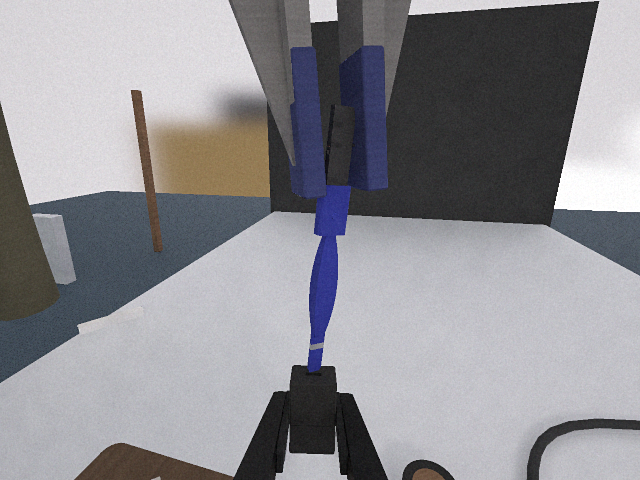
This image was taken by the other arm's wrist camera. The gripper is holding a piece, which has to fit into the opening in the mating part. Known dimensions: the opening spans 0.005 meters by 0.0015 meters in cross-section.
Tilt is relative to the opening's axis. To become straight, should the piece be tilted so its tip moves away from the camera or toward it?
It should be tilted so its tip moves toward the camera.
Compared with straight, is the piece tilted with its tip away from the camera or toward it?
It's tilted with its tip away from the camera.
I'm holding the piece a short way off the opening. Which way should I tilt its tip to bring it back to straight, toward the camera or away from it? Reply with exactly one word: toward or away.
toward
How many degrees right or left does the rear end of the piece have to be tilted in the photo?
4.6° left.
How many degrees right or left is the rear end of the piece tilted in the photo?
4.6° right.
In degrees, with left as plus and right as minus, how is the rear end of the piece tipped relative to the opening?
-4.6°
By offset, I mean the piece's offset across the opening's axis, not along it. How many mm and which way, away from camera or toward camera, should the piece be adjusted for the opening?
1.2 mm toward the camera.
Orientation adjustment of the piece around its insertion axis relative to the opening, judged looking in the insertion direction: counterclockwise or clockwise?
clockwise
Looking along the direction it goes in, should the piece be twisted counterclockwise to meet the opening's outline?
No.
